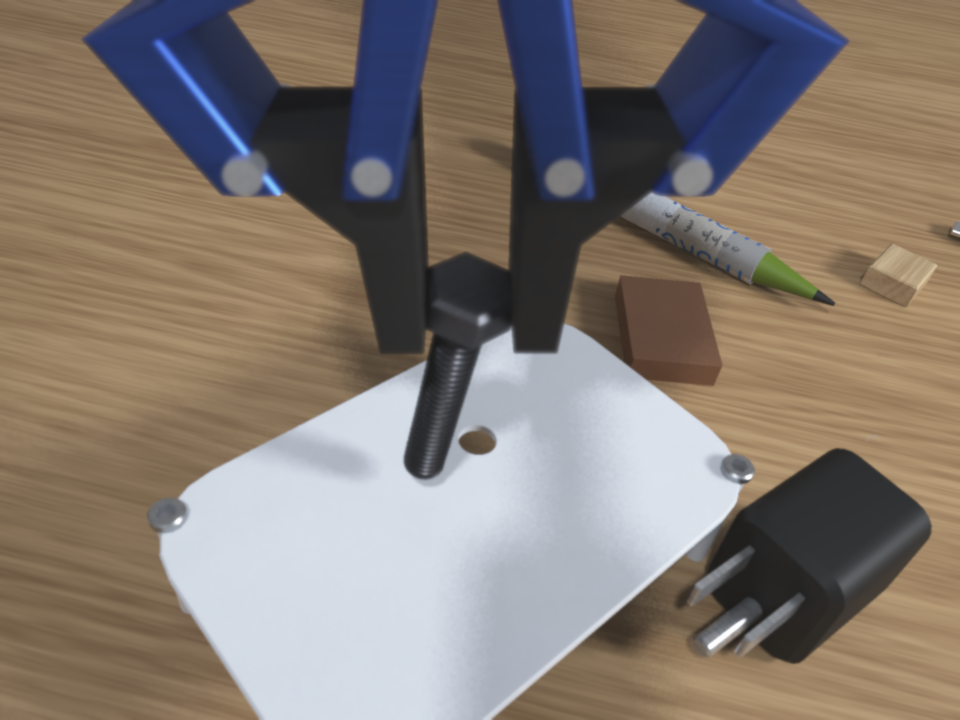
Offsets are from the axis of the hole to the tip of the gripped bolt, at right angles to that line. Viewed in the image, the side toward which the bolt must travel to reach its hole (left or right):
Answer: Right

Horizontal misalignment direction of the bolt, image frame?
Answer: left

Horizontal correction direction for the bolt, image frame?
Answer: right

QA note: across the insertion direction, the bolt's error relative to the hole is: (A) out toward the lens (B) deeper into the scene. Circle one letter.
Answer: A

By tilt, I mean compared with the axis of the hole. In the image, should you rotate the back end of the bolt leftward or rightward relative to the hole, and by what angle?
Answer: Leftward, 6°

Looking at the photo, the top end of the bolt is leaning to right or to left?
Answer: right

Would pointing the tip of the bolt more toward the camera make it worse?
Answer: No

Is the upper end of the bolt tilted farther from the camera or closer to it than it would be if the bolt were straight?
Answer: closer
